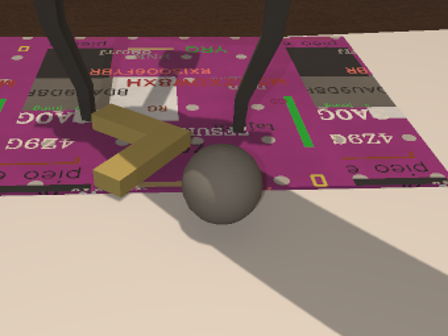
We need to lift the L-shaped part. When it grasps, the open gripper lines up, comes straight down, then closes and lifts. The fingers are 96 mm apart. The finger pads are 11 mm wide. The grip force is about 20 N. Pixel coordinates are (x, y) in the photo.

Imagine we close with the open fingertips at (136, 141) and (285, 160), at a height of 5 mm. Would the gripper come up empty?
Yes.
